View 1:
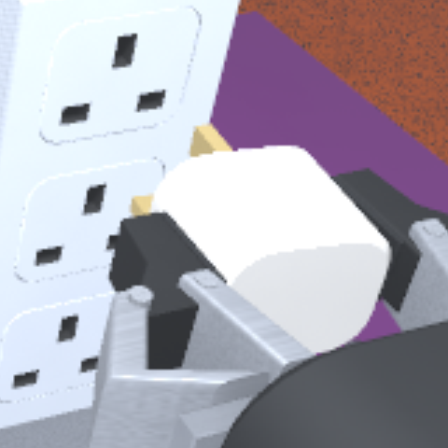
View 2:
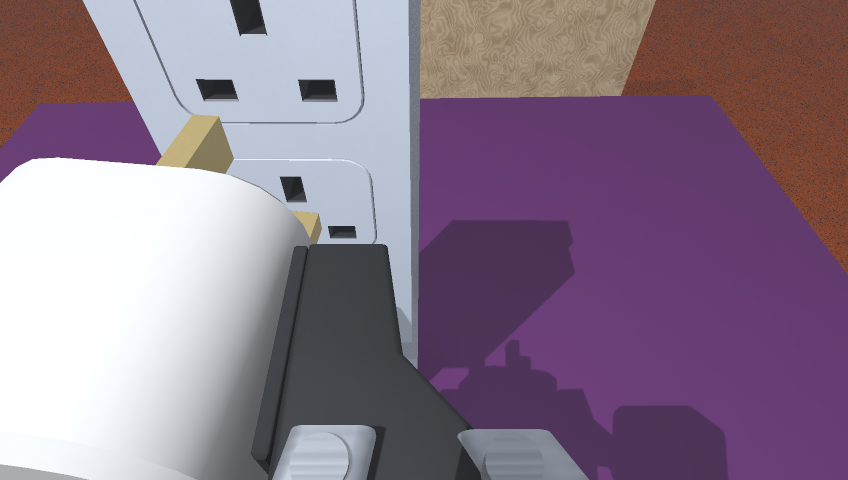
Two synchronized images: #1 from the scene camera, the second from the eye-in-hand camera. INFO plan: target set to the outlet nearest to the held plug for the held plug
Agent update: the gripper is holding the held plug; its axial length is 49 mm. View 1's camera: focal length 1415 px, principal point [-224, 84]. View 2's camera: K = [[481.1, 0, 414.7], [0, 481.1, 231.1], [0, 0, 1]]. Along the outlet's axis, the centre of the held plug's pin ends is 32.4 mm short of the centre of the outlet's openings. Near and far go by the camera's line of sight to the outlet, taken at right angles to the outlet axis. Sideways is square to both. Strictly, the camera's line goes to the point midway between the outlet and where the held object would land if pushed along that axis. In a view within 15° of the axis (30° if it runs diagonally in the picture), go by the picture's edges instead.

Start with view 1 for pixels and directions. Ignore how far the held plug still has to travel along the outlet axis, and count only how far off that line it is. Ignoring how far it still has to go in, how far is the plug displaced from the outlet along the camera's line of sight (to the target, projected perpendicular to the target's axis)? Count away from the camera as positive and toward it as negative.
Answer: +4.2 mm

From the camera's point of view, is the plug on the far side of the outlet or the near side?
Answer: The far side

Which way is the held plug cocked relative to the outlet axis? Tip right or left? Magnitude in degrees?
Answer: Right, 4.2 deg

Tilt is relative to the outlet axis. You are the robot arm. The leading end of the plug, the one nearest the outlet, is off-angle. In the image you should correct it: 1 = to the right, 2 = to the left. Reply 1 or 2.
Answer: 2

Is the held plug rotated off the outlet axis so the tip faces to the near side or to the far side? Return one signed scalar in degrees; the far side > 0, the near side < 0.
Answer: +4.9

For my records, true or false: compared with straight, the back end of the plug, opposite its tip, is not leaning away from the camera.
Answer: True
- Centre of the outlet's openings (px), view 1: [119, 76]
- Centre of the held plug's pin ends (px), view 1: [192, 164]
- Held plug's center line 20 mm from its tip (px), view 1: [233, 216]
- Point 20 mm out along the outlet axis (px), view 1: [162, 120]
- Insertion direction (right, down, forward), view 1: [-0.32, -0.54, 0.78]
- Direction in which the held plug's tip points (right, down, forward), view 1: [-0.21, -0.54, 0.81]
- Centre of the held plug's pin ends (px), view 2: [229, 172]
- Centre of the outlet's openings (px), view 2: [257, 49]
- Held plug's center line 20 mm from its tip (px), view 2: [175, 267]
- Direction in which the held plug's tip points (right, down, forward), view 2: [0.12, -0.74, 0.66]
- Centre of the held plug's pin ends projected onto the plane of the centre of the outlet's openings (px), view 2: [269, 69]
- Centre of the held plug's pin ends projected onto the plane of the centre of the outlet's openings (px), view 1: [122, 89]

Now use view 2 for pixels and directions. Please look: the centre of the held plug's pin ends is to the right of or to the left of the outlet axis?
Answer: Right

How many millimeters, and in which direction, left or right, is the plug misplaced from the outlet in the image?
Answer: 3.6 mm, right
